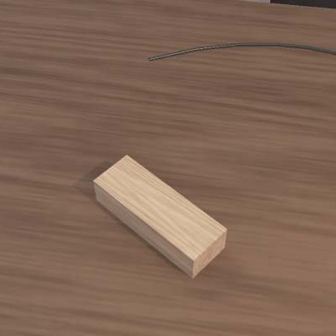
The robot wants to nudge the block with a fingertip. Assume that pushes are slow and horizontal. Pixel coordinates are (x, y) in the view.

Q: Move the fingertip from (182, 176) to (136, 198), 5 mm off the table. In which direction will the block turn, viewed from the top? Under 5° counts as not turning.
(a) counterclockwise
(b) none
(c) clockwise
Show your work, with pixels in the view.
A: In the view, it goes mostly left.
The center of mass is at (158, 213). Projected to the push's height, it's at (158, 219).
The push's line passes above the center of mass.
Pushing left, above the center of mass, turns it counterclockwise.
Answer: a
